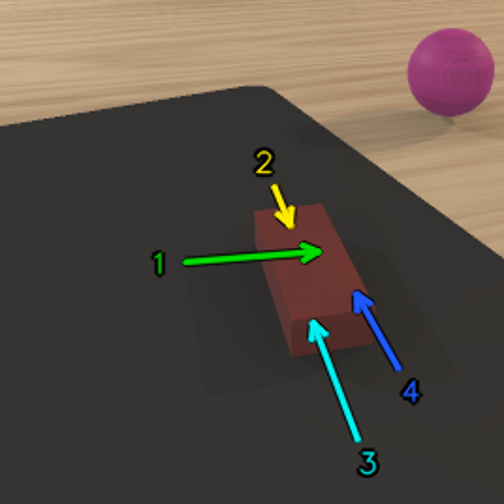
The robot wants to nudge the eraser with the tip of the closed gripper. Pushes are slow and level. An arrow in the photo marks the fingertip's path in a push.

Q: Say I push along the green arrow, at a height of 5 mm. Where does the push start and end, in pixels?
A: From [185, 262] to [318, 251]

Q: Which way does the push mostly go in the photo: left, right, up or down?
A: right

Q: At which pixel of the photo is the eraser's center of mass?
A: [308, 271]

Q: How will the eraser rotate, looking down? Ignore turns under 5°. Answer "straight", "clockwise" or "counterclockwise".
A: clockwise
